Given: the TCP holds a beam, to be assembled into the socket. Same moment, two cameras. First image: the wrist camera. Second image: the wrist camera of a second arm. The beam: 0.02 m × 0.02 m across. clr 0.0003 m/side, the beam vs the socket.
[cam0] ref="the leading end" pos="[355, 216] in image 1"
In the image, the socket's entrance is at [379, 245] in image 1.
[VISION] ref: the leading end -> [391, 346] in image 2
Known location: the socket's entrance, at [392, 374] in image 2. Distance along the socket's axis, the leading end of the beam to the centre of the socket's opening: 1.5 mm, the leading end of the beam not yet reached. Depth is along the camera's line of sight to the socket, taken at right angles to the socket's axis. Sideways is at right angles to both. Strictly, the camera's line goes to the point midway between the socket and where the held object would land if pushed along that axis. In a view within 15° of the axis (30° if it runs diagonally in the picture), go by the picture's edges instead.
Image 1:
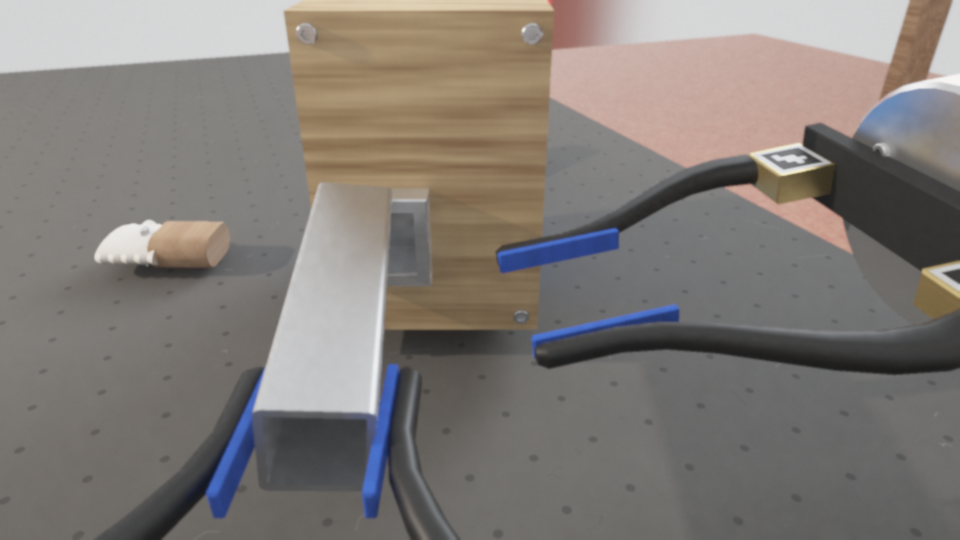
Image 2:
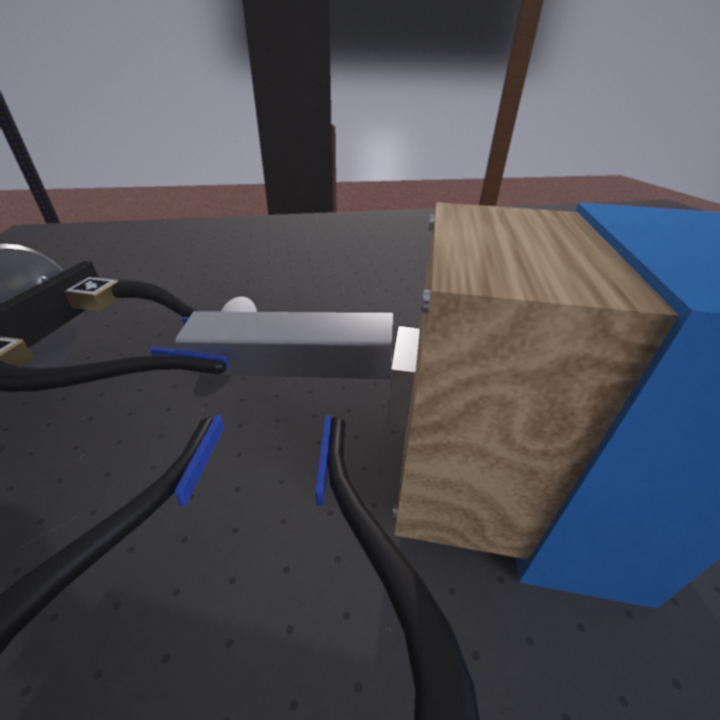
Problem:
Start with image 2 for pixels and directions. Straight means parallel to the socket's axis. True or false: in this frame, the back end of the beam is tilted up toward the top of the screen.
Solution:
False

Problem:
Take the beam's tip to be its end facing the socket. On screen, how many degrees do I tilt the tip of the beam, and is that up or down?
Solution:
6°, down

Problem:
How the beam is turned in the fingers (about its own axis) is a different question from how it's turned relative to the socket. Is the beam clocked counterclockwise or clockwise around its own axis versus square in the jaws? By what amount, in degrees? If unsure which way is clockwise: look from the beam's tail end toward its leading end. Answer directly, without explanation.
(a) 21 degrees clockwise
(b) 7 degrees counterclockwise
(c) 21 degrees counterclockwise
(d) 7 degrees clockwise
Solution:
d

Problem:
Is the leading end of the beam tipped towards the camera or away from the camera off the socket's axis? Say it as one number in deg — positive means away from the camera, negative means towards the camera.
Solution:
2

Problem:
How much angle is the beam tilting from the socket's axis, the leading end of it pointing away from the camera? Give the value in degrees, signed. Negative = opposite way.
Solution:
2

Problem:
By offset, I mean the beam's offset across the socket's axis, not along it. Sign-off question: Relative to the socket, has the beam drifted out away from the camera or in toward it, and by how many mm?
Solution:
In toward the camera, 1.2 mm

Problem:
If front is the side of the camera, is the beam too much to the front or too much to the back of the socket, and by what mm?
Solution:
Too much to the front, 1.2 mm.

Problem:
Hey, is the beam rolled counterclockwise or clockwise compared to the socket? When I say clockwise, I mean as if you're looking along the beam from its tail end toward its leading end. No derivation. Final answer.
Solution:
Clockwise
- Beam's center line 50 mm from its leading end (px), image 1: [336, 327]
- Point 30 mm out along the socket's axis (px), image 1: [363, 300]
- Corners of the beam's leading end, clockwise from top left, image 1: [318, 181], [392, 187], [389, 249], [319, 245]
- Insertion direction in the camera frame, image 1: [0.00, -0.49, 0.87]
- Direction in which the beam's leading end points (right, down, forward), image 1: [-0.08, -0.55, 0.83]
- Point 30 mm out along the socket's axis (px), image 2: [321, 365]
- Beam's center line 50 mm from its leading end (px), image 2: [272, 344]
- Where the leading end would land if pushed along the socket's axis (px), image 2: [395, 346]
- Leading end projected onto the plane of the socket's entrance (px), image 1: [356, 214]

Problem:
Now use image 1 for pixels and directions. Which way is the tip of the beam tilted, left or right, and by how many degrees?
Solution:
Left, 6 degrees

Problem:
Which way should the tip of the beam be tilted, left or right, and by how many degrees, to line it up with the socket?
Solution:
Right, 6 degrees
